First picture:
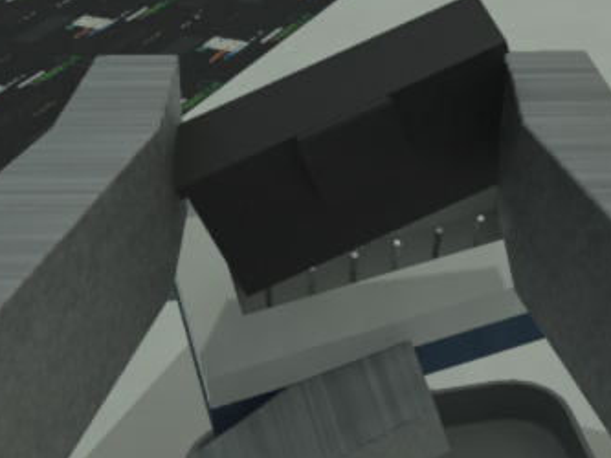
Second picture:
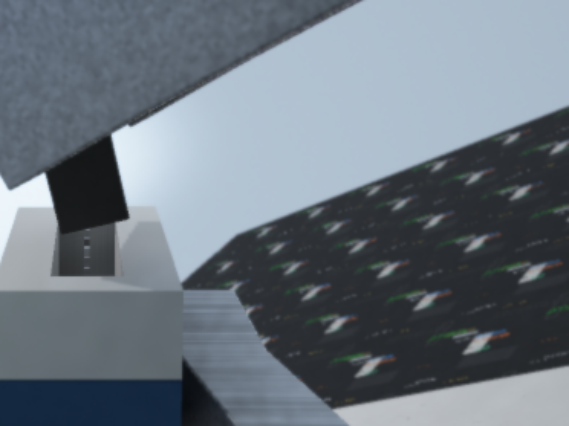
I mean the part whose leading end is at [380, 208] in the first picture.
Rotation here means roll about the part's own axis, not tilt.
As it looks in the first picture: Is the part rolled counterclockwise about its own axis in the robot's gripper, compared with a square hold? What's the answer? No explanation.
Yes
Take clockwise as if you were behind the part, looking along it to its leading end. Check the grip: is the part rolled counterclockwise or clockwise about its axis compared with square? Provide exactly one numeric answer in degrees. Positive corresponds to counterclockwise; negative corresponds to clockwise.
+19
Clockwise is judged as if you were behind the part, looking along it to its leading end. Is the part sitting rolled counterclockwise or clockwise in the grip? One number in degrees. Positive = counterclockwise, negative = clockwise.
+19
